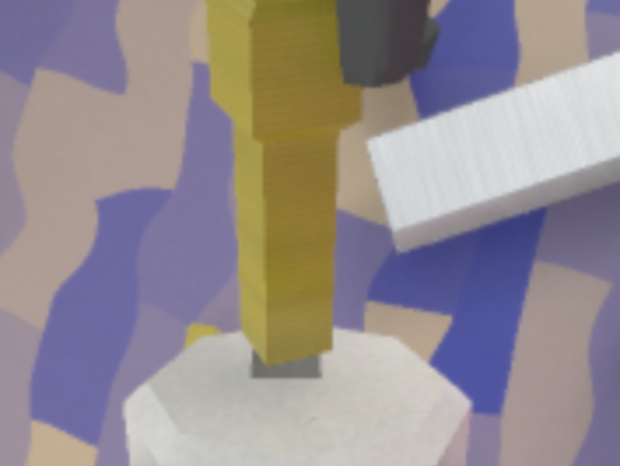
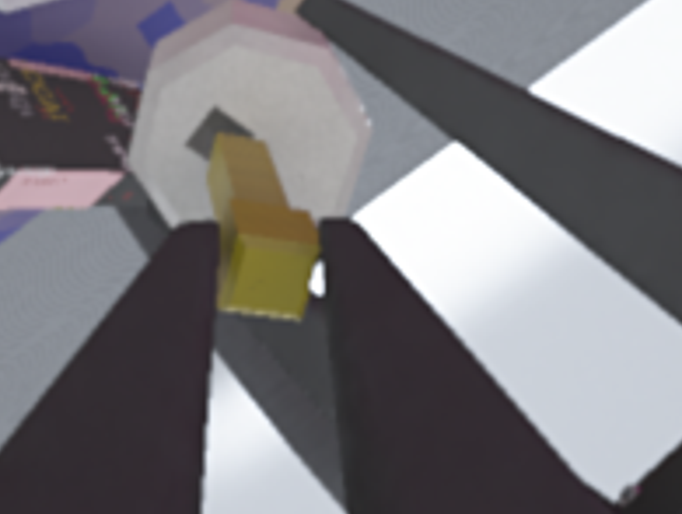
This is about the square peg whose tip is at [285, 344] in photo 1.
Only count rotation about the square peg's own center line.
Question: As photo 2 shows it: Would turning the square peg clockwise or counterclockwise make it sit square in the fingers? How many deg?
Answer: counterclockwise, 15.5°
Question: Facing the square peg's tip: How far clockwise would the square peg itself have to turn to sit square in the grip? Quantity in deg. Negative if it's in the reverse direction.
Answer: 15.5
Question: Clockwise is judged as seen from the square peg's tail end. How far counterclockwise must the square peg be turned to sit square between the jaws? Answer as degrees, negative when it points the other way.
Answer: 15.5
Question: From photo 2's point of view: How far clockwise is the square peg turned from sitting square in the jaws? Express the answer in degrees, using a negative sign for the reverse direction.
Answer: 15.5
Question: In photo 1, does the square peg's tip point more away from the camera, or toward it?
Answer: away
